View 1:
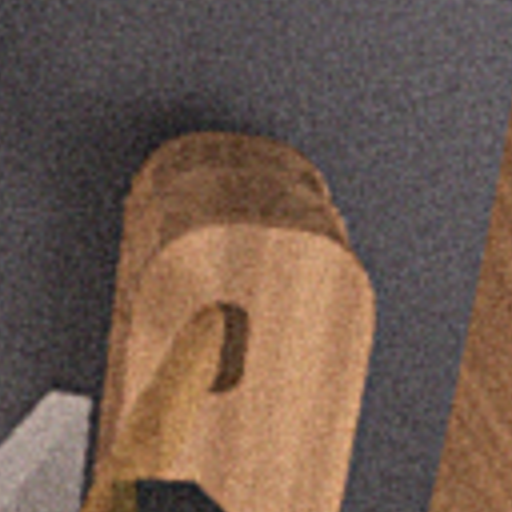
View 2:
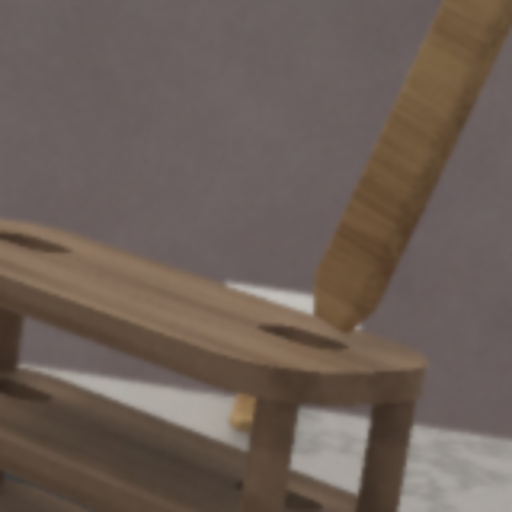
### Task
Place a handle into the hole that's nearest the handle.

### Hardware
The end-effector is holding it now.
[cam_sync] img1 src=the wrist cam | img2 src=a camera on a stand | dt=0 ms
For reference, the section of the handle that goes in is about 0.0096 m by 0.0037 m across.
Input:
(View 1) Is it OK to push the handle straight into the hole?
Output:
No. Swing the handle's back end 8° right and 14° away from the camera, pivoting on its leading end. Move the handle 0.001 m right and 0.003 m away from the camera. Then guide it straight in.
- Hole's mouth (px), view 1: [220, 348]
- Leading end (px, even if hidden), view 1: [209, 336]
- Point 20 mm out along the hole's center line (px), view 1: [234, 422]
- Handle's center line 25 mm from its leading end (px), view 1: [183, 382]
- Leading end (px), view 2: [331, 323]
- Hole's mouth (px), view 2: [302, 336]
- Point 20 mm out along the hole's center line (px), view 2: [329, 165]
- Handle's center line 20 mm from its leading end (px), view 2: [405, 165]
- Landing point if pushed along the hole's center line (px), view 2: [328, 341]
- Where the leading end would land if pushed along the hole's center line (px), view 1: [208, 329]
